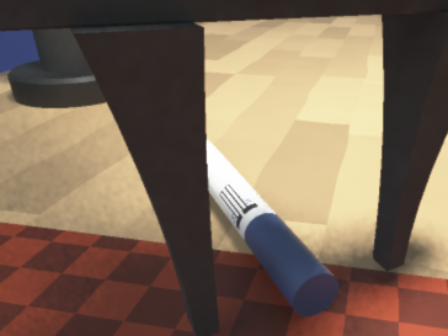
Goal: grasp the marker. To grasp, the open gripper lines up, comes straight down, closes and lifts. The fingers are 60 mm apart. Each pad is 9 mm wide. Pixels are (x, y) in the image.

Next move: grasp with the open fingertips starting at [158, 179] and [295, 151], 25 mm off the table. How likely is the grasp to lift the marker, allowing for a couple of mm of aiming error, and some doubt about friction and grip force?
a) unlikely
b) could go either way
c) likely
a
